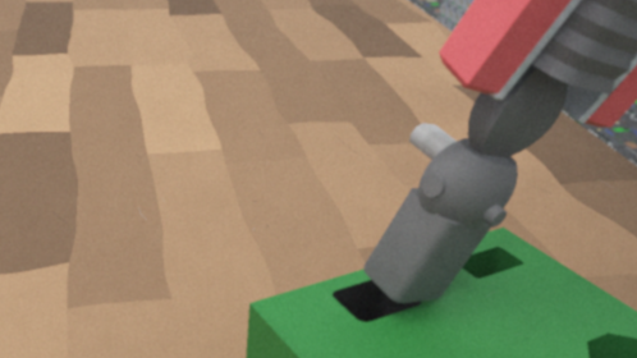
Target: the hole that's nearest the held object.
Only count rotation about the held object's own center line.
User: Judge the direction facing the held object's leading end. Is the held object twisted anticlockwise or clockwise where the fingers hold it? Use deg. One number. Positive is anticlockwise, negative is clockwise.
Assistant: -10
